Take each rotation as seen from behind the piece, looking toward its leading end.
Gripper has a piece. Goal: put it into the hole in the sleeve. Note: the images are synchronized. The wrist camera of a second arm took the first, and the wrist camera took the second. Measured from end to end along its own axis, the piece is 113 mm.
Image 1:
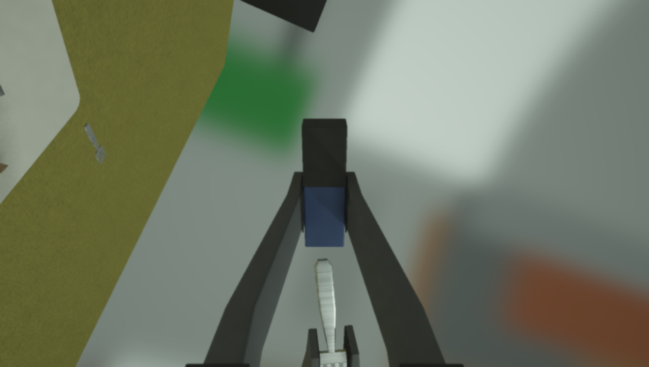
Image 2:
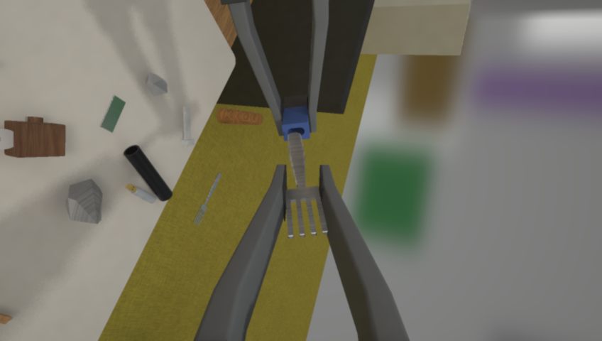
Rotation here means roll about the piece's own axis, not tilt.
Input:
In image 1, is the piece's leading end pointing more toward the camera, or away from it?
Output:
Toward
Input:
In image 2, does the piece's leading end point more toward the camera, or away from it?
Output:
Away
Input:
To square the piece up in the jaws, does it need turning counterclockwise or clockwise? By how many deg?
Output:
5° clockwise
